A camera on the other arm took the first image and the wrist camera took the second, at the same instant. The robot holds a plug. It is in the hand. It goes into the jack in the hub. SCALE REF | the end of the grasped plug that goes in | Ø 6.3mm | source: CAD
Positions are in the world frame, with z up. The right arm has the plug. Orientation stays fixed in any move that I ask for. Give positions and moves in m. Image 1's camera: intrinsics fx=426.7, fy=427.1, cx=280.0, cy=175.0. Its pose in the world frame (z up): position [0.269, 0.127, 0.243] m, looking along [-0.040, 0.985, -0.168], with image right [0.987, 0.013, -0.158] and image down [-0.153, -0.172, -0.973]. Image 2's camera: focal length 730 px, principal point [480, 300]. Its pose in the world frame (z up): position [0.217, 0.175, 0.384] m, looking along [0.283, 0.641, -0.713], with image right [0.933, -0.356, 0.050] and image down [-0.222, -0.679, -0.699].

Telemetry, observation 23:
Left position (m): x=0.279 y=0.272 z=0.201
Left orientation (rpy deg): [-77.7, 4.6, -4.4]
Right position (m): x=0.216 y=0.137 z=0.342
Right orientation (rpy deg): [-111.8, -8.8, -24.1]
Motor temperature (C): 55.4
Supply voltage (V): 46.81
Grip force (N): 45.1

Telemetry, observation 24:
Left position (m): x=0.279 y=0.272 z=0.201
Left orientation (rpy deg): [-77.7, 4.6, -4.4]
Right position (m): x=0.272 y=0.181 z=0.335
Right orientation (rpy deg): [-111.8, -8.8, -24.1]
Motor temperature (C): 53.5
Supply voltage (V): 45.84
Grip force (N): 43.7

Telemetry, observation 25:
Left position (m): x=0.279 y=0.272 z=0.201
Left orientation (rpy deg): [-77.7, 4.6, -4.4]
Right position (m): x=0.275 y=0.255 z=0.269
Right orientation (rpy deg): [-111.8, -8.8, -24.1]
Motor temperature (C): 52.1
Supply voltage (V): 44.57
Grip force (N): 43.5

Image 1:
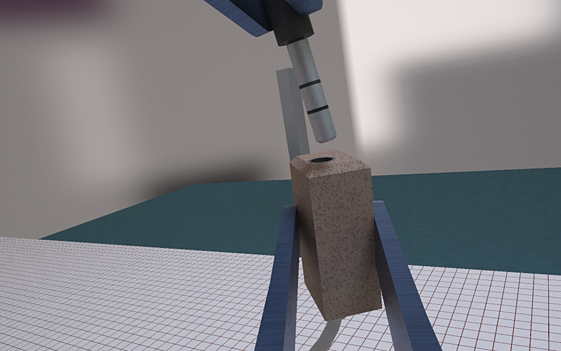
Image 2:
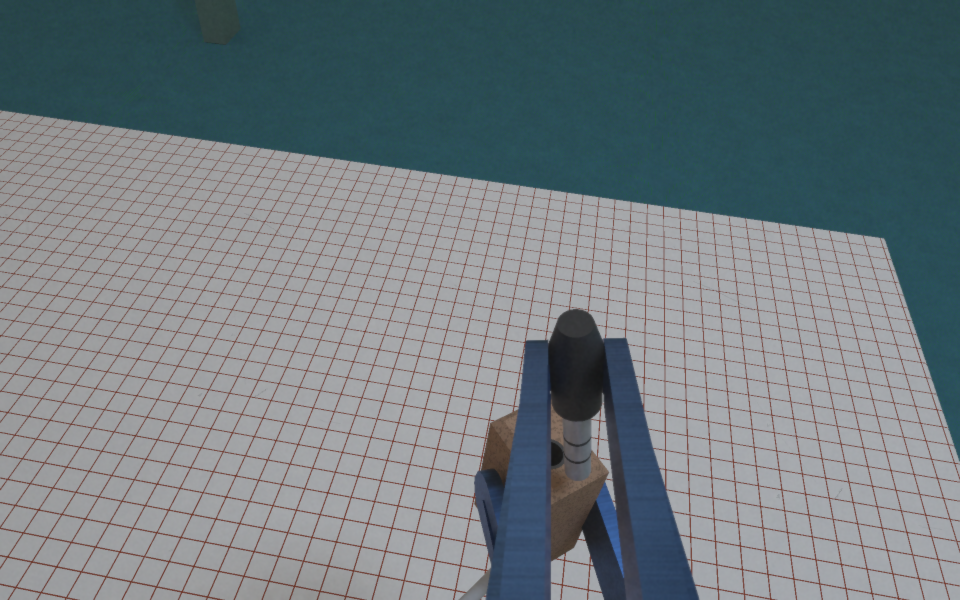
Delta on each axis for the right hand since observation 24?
x=0.003 y=0.074 z=-0.066
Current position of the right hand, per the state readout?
x=0.275 y=0.255 z=0.269
